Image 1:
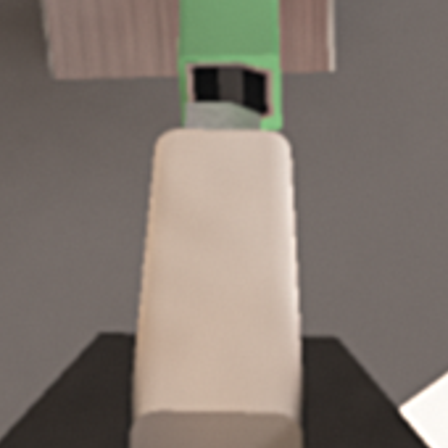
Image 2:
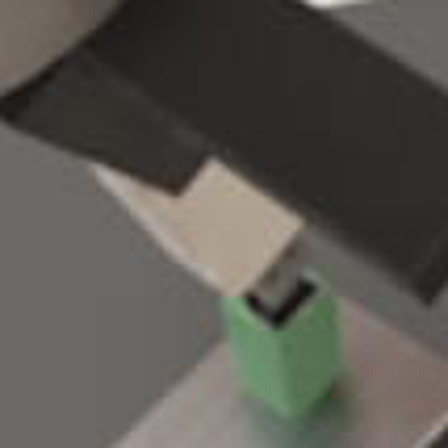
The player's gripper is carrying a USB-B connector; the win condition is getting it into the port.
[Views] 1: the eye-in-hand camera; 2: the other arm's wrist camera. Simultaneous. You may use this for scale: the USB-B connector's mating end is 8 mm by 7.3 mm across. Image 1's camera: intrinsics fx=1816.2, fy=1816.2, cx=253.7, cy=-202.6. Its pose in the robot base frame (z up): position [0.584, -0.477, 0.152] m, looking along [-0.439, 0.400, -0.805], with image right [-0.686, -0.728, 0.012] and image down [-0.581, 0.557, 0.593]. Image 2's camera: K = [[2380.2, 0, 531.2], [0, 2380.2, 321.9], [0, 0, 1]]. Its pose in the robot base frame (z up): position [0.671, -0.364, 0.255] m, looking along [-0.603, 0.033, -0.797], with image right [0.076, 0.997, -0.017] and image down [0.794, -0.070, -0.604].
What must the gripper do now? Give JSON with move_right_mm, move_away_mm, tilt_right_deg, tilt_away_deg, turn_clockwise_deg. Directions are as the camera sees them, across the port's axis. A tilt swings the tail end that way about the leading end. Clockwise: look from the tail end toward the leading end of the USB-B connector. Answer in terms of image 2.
{"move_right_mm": -0.1, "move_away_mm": 0.8, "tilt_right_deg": 15, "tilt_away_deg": 13, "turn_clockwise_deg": -3}
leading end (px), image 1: [223, 139]
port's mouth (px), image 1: [230, 94]
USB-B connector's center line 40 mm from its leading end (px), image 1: [217, 384]
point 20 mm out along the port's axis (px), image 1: [230, 251]
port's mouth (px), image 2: [277, 294]
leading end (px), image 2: [274, 267]
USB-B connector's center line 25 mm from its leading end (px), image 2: [203, 183]
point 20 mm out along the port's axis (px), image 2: [260, 190]
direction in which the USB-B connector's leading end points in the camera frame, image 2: [0.22, 0.36, 0.91]
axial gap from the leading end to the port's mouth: 6.5 mm
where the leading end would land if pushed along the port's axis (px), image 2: [279, 300]
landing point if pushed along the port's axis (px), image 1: [223, 91]
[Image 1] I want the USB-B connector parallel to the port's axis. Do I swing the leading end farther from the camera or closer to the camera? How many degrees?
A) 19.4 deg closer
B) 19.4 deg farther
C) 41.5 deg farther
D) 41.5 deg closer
A
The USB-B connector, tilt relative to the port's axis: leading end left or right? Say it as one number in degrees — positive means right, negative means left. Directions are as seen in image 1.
0.5
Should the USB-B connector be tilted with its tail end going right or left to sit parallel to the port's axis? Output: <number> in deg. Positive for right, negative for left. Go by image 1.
0.5
